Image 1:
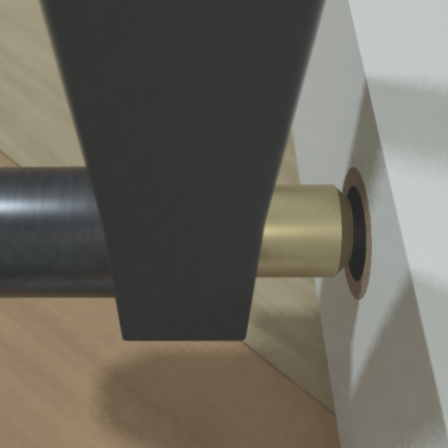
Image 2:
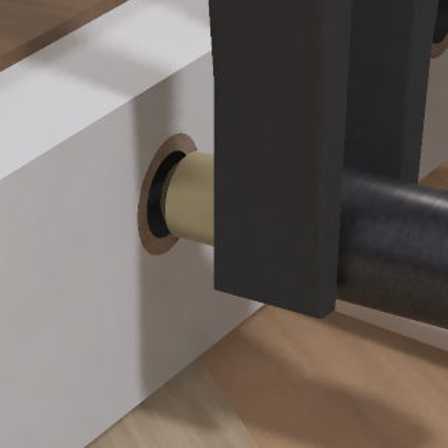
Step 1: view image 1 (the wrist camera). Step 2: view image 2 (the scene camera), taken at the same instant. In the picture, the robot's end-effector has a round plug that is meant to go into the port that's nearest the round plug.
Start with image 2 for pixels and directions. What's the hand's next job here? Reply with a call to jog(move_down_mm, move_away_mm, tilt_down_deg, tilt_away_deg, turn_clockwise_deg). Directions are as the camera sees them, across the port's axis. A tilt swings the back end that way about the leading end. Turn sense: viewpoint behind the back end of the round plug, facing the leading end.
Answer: jog(0.7, 0.3, -1, 2, 0)

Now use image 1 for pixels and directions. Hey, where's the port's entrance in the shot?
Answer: (354, 233)

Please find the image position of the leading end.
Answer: (346, 230)

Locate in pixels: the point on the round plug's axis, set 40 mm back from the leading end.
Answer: (34, 232)

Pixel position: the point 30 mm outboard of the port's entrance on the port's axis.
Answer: (121, 242)

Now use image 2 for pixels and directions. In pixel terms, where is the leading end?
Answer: (176, 191)

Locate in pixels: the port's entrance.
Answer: (169, 194)

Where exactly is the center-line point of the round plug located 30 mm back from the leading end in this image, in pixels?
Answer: (380, 242)

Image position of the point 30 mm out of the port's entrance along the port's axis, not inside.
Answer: (375, 243)

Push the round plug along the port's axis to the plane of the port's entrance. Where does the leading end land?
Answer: (169, 189)

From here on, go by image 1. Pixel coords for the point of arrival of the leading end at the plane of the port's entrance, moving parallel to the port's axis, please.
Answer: (355, 230)
